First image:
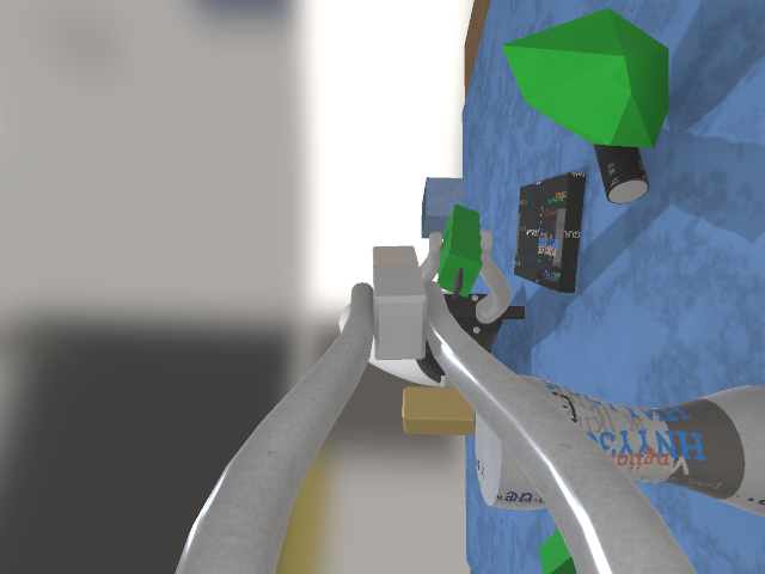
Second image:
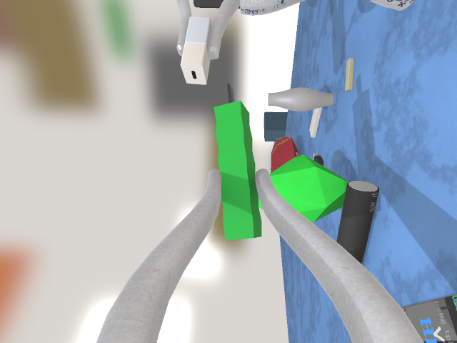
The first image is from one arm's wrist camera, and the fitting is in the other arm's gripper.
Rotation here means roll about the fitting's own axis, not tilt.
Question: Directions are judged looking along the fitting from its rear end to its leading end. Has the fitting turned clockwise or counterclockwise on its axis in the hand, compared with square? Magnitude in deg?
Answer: Counterclockwise, 20.8°

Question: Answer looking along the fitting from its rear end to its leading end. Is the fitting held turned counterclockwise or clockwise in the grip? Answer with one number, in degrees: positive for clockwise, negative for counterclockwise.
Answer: -20.8

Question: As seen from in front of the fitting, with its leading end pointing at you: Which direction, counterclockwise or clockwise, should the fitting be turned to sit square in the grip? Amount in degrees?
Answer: Counterclockwise, 20.8°

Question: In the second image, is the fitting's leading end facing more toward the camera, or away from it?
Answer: Away
